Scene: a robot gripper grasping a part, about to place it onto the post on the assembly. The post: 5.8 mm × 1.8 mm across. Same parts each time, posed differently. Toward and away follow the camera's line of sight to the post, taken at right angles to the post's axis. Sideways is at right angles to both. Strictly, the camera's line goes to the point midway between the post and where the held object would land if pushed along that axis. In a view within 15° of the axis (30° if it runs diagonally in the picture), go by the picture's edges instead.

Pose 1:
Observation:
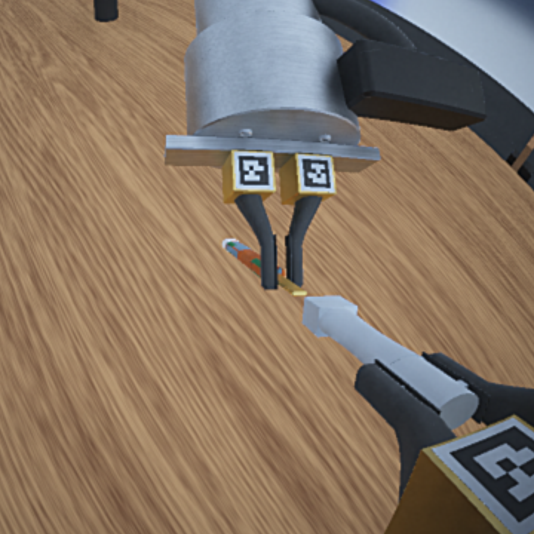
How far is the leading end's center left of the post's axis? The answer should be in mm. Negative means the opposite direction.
0.0

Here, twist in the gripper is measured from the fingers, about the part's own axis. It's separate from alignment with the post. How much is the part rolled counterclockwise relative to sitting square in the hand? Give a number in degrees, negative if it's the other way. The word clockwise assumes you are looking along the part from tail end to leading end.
0

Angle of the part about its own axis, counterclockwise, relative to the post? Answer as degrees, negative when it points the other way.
0

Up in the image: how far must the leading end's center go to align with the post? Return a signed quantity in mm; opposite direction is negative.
0.0

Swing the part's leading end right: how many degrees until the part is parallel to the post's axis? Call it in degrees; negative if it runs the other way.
0

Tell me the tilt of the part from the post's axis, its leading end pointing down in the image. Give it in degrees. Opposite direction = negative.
0
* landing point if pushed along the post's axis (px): (299, 294)

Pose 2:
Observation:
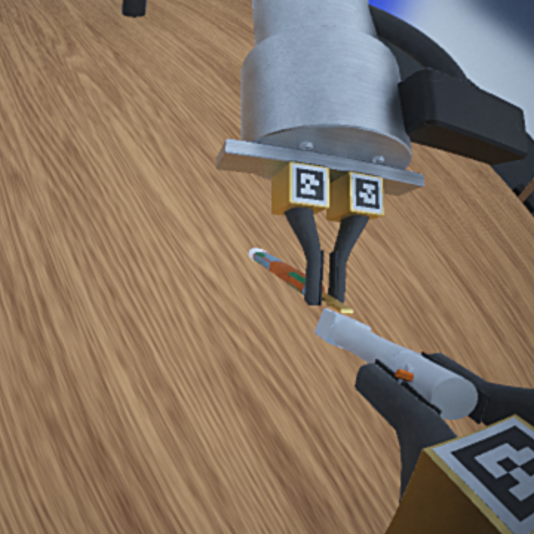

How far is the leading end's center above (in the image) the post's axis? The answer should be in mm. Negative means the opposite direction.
-6.5

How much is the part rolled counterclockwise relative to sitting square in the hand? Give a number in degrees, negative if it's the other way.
-22

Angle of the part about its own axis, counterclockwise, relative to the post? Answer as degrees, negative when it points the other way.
-16

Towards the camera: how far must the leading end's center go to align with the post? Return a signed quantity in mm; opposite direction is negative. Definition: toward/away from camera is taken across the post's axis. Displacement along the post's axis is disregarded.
-9.9

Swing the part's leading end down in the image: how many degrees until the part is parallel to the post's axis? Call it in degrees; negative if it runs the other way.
-3

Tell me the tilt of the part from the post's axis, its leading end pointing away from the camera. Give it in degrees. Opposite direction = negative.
9
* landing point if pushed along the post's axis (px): (319, 314)

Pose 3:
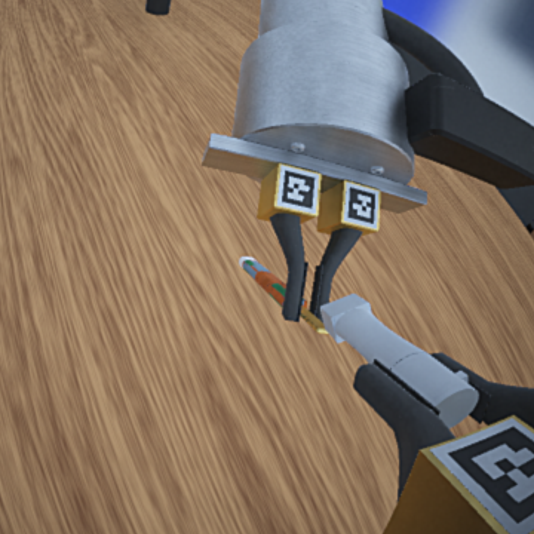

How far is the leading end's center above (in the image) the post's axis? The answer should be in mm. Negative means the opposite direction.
8.2

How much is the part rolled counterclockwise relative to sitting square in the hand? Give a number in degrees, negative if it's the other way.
20

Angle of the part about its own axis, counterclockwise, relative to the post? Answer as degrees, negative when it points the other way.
31

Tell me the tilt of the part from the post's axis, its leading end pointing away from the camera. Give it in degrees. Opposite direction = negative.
5
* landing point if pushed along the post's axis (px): (337, 309)

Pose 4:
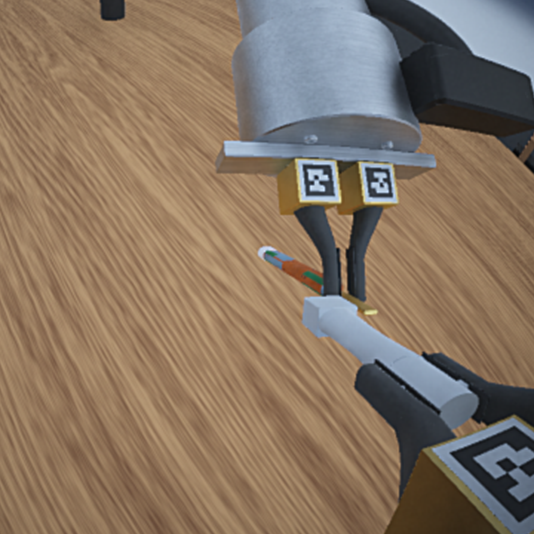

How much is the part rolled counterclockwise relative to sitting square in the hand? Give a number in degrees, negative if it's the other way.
0

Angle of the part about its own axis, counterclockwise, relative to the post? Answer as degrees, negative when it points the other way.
-1

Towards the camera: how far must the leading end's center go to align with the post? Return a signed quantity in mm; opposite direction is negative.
-19.9

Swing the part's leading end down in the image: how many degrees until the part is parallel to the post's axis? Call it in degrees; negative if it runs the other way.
0

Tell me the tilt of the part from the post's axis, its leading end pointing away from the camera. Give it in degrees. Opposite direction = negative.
0
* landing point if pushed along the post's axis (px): (318, 307)

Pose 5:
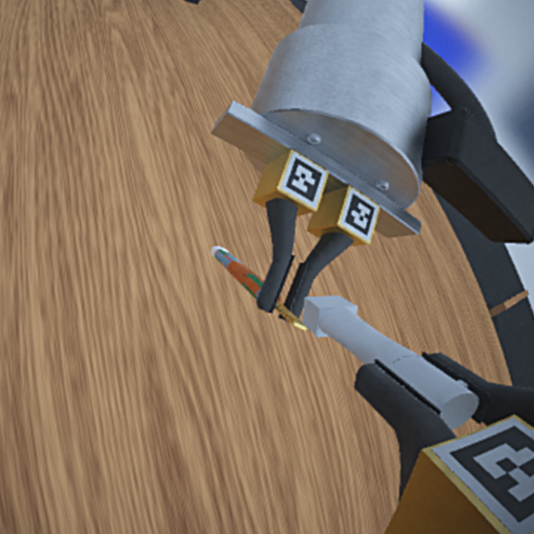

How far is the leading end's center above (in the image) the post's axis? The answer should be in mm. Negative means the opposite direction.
8.3

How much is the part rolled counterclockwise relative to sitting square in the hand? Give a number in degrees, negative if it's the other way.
0

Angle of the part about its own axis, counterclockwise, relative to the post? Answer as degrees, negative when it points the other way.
26

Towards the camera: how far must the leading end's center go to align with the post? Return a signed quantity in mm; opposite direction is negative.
1.9

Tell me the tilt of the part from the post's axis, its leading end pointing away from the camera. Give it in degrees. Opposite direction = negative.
2
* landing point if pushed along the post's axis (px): (320, 309)

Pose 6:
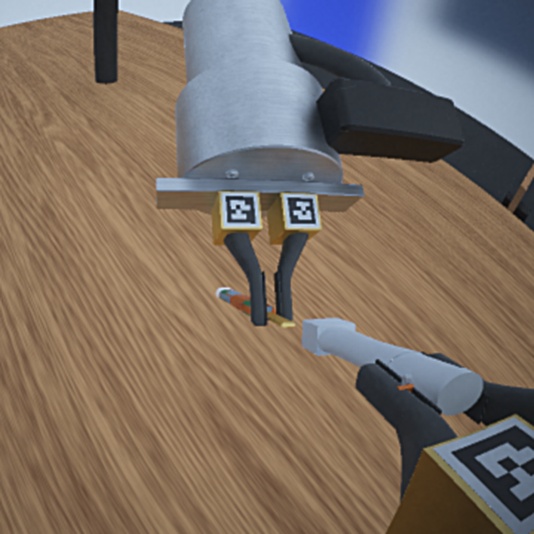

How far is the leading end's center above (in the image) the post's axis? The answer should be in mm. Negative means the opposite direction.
2.4

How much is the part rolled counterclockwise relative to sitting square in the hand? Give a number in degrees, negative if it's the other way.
0

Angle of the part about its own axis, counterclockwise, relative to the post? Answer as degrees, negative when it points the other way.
0

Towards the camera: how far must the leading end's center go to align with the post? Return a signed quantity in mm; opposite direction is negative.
3.1

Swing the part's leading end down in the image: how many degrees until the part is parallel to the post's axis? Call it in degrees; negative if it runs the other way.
0

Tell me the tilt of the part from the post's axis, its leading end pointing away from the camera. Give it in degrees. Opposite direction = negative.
0
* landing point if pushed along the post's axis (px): (298, 322)

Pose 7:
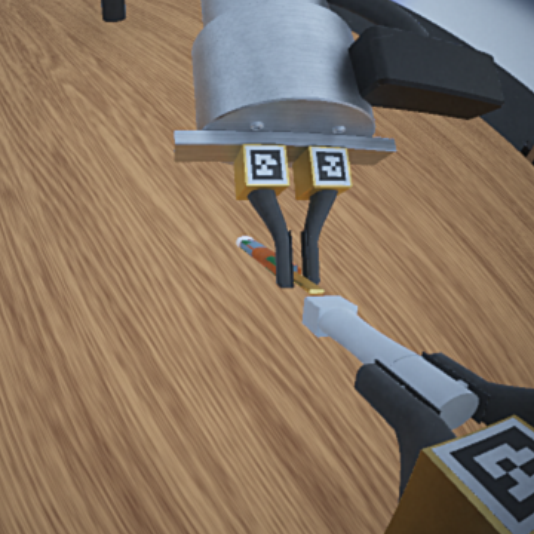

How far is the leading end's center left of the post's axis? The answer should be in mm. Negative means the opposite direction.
3.1

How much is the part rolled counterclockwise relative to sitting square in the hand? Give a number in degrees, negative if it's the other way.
0

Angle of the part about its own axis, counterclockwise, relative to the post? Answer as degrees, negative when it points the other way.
-1

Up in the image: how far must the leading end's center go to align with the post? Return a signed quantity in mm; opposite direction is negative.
2.4

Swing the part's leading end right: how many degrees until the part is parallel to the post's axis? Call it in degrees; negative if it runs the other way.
2

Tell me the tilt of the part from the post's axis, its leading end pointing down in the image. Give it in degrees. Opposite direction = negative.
0
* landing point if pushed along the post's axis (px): (308, 299)

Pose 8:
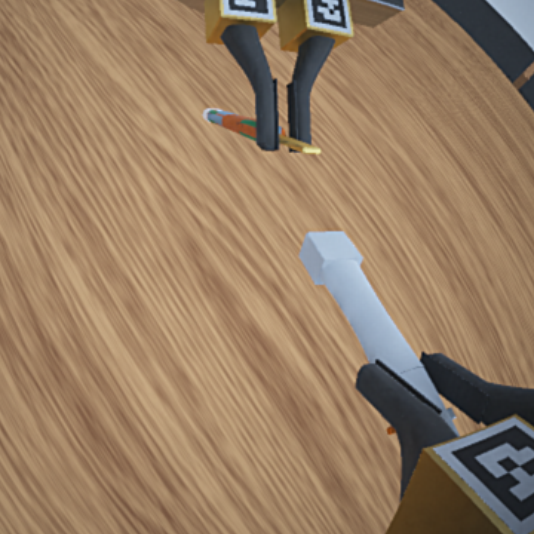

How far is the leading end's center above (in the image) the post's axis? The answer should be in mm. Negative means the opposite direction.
-20.2

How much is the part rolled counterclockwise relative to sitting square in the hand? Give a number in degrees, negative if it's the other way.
-2

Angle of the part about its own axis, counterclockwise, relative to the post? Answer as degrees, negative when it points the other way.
0

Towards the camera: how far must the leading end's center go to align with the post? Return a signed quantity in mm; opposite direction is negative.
17.2

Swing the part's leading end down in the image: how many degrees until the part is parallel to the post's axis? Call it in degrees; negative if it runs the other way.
12

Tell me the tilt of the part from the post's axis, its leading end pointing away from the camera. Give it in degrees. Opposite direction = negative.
-10
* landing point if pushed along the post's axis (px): (318, 241)
